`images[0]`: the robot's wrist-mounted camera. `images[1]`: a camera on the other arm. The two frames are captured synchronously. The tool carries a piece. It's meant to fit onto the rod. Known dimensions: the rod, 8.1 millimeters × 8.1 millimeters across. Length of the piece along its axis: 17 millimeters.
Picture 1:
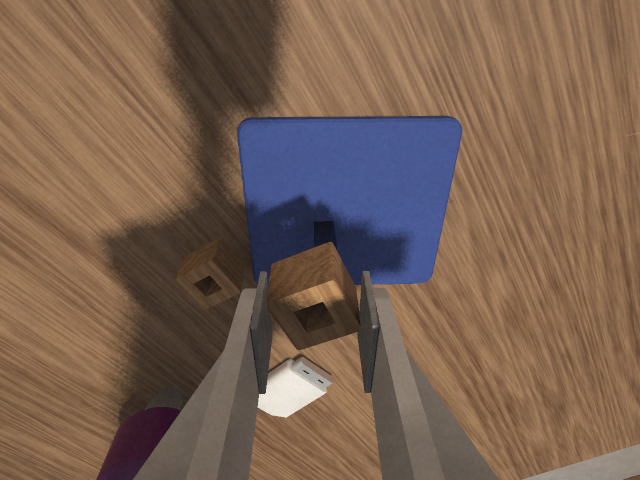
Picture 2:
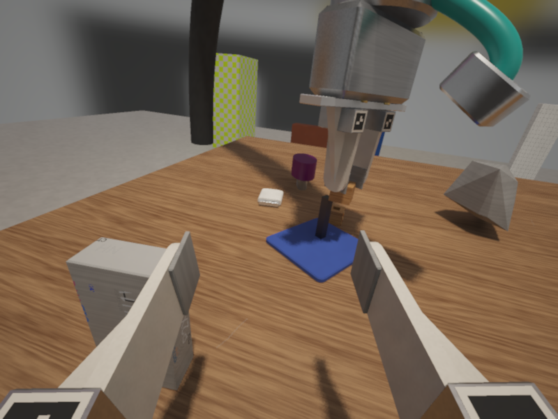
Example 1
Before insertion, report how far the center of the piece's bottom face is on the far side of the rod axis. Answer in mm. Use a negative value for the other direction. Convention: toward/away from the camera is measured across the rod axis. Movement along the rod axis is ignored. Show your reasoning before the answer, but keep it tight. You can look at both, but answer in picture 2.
Picture 2: leading end at (340, 199), rod at (327, 196)
Picture 1: leading end at (314, 276), rod at (330, 303)
Let g be the gap along the axis, d the offset away from picture 2's camera, and s the offset to the right in picture 2
s ≈ 12.5 mm
In picture 2 it looks -0.5 mm out along the axis: 0.92 g + 0.38 d - 0.01 s = -0.5
In picture 1 it looks -4.0 mm across the axis (right is positive): -0.88 d - 0.48 s = -4.0
Solving: g = 0.5 mm, d = -2.3 mm
So: -2.3

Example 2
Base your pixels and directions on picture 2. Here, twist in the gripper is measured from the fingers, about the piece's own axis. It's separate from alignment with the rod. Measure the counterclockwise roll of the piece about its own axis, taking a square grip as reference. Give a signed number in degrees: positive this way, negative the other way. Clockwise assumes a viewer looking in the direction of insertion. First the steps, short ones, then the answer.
Across its leading end, its midline runs from (330, 197) to (350, 202)
Square in the fingers, that would run from (332, 196) to (349, 203)
So it's rolled about 25° counterclockwise
So: 25

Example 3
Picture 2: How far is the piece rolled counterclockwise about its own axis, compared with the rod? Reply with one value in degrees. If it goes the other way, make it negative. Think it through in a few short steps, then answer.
Across its leading end, its midline runs from (330, 197) to (350, 202)
Matched to the rod, that would run from (332, 196) to (349, 203)
So it's rolled about 25° counterclockwise
So: 25

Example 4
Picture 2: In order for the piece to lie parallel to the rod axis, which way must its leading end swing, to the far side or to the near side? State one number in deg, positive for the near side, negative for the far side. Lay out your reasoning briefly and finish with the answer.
If it were straight, the piece would be seen about 68° from end-on
It's seen about 69° from end-on
Its tail end leans 69 - 68 = 1° to the far side, so its leading end points to the near side
So: -1
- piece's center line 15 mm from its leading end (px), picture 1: (314, 311)
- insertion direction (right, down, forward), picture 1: [-0.04, -0.54, 0.84]
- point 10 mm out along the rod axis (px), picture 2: (329, 187)
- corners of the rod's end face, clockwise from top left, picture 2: (321, 196), (327, 194), (333, 197), (328, 199)
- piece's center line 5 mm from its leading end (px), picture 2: (341, 194)
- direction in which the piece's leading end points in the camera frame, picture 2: [-0.10, 0.90, 0.42]
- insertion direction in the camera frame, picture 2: [-0.09, 0.89, 0.45]
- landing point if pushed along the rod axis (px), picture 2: (340, 200)
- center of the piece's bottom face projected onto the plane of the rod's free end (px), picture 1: (314, 275)

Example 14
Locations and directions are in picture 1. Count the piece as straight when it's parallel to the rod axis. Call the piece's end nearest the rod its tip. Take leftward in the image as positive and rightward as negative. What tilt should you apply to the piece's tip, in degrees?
2°

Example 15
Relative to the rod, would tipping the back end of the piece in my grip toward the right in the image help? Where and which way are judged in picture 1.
Yes
